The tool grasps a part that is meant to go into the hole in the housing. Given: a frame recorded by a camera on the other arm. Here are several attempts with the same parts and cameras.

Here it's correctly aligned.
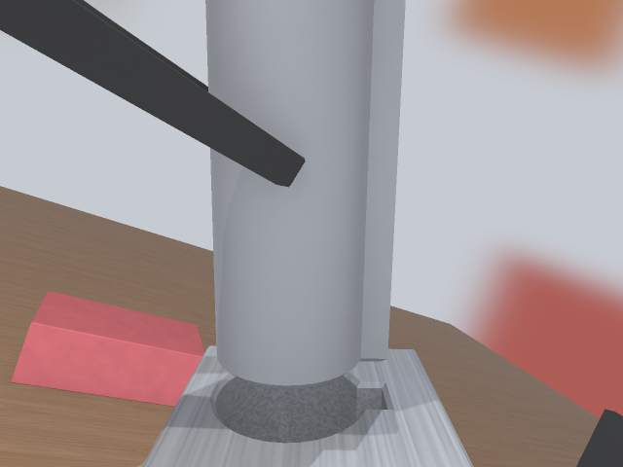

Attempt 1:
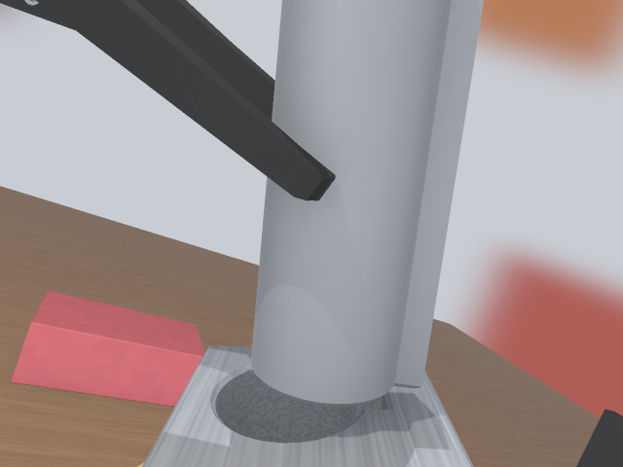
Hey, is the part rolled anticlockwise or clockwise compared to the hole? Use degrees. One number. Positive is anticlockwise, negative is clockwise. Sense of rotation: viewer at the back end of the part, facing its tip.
-3.8
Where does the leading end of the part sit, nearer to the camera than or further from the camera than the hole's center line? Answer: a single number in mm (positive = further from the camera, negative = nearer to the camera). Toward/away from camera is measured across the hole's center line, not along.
-1.1
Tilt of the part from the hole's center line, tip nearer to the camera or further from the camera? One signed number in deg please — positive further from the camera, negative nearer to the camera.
-1.4

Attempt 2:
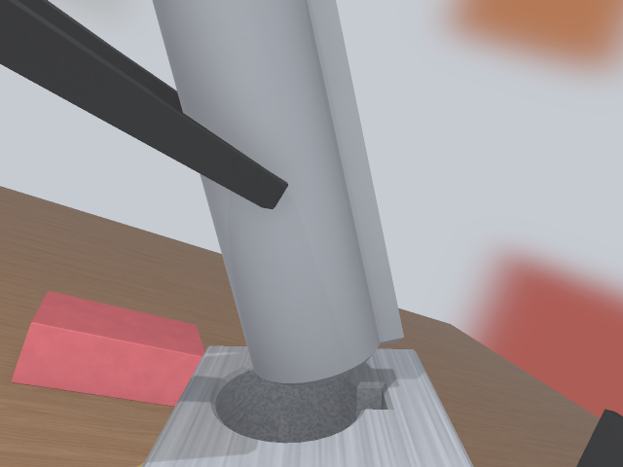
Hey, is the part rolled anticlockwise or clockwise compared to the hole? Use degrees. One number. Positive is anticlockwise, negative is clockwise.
0.0
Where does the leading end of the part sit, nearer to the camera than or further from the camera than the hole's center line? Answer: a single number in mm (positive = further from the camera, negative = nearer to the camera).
+9.1
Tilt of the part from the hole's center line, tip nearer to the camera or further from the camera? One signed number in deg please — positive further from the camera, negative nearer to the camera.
-0.6

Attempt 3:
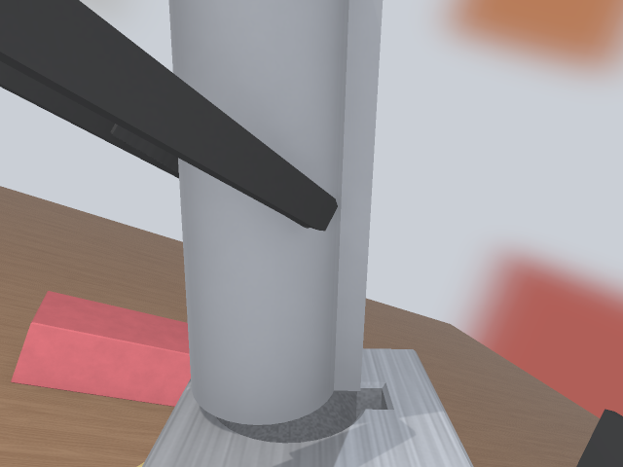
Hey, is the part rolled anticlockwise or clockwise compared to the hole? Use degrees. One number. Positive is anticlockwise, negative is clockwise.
+0.2
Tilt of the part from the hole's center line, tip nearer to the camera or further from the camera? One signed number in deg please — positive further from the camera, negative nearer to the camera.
+4.1

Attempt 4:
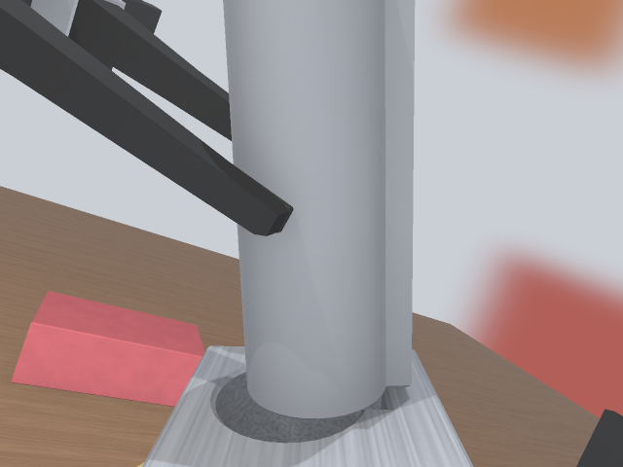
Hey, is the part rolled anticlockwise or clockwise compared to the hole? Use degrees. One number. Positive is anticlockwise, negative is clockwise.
+1.1
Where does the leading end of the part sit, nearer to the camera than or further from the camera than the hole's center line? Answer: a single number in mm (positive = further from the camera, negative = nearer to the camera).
+2.4
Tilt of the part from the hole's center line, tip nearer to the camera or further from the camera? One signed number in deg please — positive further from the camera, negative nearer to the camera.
-1.0

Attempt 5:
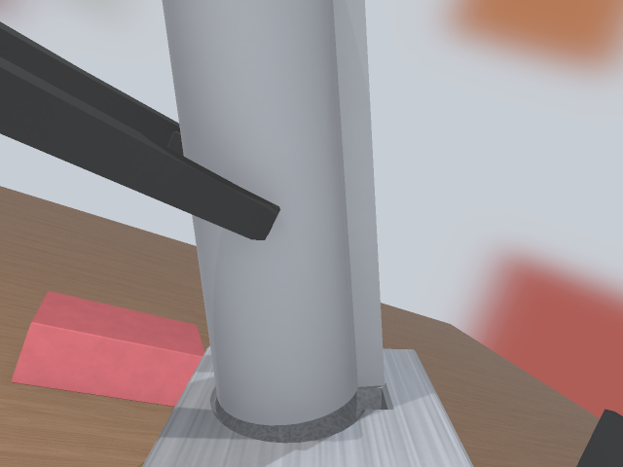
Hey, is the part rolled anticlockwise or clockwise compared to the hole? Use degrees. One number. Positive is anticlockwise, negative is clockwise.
0.0
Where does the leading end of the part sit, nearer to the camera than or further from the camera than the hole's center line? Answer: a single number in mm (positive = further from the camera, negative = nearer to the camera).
+0.1
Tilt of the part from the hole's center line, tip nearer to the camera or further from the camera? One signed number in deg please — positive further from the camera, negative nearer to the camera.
+0.5

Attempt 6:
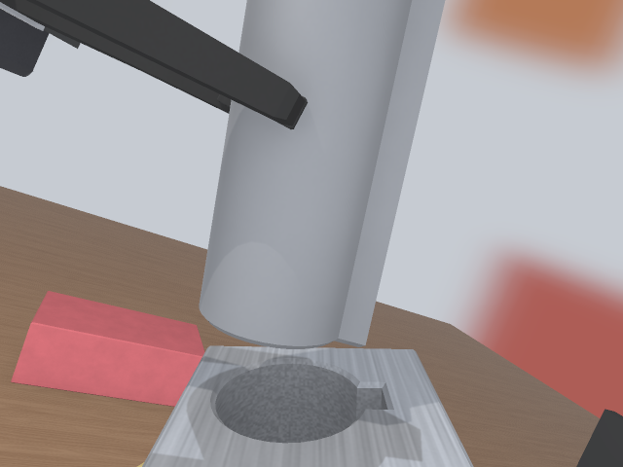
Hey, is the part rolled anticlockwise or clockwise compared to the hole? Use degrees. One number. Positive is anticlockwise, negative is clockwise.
-11.2
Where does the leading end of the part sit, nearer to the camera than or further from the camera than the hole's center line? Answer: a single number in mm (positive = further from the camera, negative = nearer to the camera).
+0.6
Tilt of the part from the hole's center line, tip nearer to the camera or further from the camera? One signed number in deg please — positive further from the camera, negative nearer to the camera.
-0.5

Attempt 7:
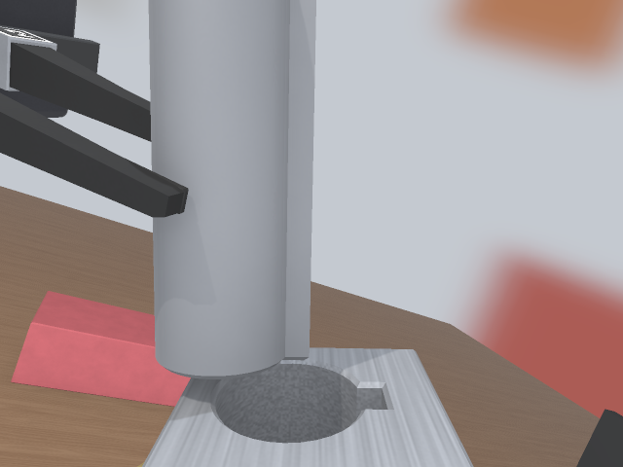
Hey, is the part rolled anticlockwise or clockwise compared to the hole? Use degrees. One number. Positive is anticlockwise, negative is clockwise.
+1.1
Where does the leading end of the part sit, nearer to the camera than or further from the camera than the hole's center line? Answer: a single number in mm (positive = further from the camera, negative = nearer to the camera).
+11.3
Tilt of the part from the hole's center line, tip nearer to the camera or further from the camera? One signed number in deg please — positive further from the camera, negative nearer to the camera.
-5.0
